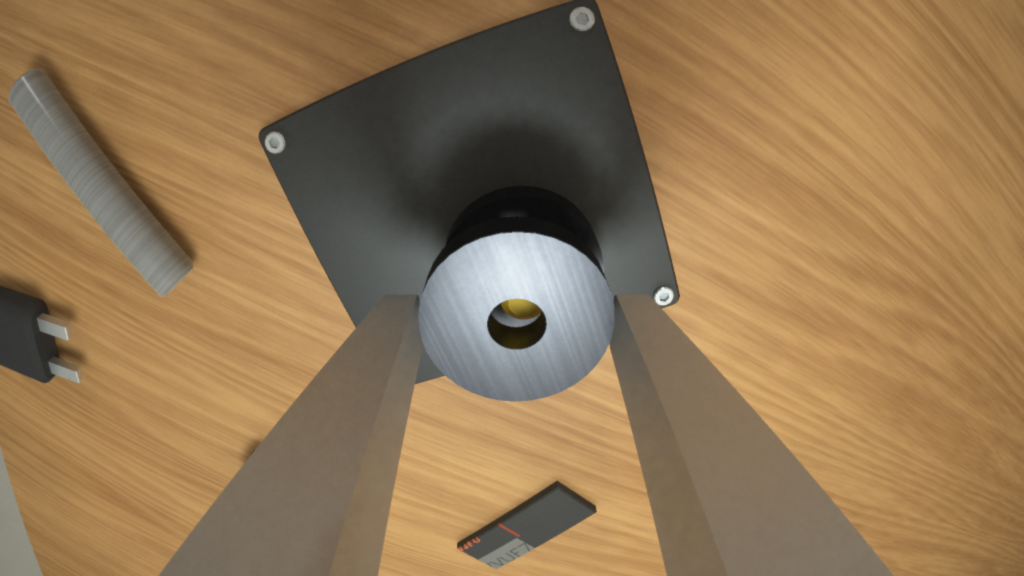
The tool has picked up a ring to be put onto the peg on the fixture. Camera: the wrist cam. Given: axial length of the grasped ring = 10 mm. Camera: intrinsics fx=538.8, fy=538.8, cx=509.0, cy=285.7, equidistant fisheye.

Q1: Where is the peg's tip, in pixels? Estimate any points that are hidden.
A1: x=524, y=303
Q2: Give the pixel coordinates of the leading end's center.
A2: x=516, y=303
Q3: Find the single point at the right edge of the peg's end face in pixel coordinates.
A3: x=540, y=302
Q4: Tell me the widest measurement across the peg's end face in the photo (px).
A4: 32 px
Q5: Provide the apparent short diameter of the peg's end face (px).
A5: 28 px
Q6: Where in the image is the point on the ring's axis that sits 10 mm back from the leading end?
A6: x=516, y=324
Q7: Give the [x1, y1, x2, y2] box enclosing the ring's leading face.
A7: [424, 216, 606, 376]
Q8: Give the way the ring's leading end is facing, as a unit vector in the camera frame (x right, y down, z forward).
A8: [-0.01, -0.46, 0.89]
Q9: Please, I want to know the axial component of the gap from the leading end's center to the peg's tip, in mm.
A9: 2 mm
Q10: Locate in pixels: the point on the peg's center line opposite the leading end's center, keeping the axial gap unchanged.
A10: x=524, y=306
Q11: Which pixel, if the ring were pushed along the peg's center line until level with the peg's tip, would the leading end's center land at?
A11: x=516, y=299
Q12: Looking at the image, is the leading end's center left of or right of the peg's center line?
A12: left
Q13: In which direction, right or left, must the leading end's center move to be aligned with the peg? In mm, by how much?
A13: right, 2 mm
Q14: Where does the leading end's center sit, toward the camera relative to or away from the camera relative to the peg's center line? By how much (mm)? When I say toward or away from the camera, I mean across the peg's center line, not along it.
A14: toward, 1 mm
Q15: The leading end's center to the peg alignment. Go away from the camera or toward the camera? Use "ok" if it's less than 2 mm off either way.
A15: ok
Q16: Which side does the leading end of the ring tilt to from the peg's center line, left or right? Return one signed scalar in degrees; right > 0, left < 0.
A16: 0
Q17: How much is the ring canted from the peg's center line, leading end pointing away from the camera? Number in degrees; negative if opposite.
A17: 0
